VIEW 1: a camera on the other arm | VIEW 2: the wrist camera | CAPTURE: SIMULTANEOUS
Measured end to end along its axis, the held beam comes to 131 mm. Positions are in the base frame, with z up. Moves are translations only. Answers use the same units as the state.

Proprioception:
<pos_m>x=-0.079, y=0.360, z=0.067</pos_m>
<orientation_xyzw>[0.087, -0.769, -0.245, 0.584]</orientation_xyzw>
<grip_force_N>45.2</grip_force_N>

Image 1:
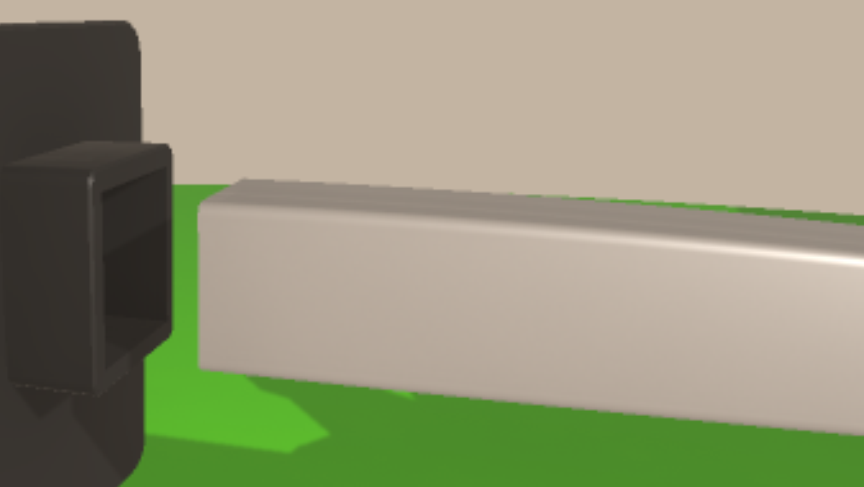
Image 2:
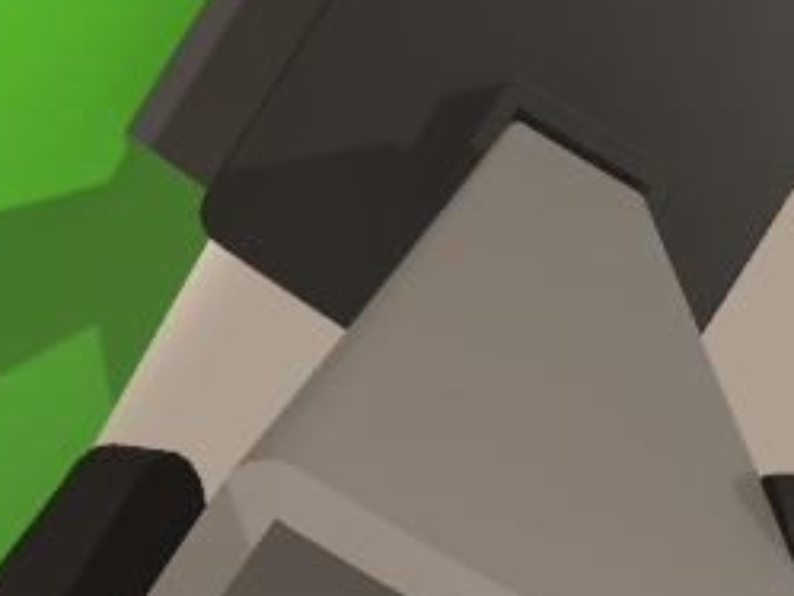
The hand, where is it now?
x=-0.079, y=0.360, z=0.067
